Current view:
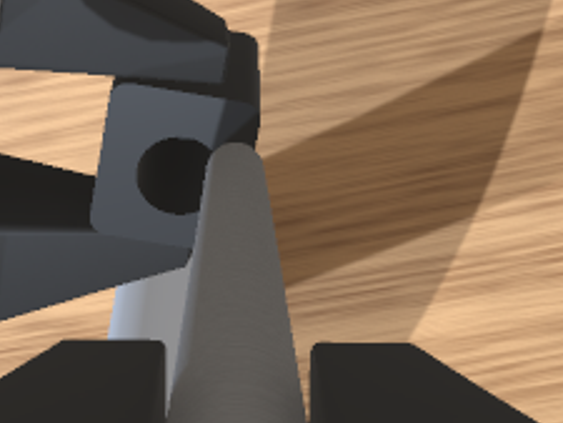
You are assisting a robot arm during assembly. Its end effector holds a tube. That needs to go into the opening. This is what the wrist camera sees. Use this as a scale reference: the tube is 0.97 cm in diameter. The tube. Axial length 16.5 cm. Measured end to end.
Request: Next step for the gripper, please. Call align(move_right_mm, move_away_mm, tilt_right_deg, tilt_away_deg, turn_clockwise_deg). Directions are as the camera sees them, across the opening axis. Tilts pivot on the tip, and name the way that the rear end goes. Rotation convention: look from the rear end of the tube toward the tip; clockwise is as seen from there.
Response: align(-9.4, 2.8, 1, 19, 0)
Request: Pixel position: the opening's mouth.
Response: (179, 176)
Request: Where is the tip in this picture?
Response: (235, 171)
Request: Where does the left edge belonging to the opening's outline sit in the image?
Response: (136, 173)
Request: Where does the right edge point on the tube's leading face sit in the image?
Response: (264, 173)
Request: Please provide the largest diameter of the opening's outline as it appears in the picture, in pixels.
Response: 87
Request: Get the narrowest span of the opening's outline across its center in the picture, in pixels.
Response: 77
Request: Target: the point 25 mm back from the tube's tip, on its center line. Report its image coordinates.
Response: (235, 193)
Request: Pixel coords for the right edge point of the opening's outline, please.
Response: (222, 178)
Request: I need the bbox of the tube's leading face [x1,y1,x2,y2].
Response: [206, 142, 264, 200]
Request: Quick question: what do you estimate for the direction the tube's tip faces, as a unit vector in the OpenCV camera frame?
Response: [0.01, 0.01, 1.00]
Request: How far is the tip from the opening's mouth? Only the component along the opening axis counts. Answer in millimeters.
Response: 2.5 mm
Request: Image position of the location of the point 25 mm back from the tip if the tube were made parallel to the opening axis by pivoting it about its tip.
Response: (233, 247)
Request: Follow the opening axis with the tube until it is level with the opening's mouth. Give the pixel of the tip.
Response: (235, 164)
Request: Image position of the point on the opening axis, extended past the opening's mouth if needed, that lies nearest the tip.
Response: (178, 183)
